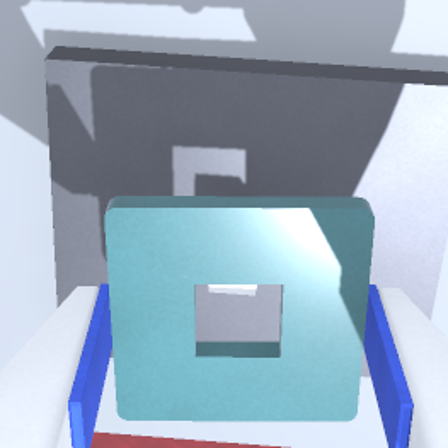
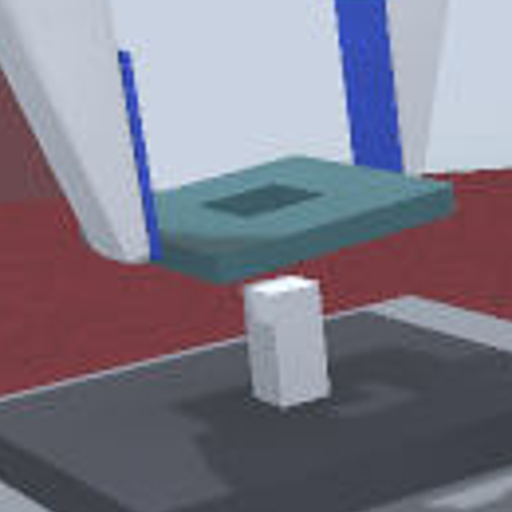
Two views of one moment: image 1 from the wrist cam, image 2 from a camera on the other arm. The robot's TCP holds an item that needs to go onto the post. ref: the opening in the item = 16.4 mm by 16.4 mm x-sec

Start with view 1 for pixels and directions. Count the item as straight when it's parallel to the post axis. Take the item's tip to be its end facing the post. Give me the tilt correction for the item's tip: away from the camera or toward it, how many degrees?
Toward the camera, 2°
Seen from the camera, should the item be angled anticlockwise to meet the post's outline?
No
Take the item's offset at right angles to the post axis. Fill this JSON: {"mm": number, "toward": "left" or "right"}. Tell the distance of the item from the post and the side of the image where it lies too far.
{"mm": 1, "toward": "right"}
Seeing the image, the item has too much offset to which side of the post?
The right
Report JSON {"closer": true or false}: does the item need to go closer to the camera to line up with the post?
{"closer": true}
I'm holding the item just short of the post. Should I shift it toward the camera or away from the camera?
I should shift it toward the camera.
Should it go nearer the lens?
Yes
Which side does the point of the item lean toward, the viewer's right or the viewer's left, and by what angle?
The viewer's left, 3°
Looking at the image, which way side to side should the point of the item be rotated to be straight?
Right
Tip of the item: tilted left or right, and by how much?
Left by 3°
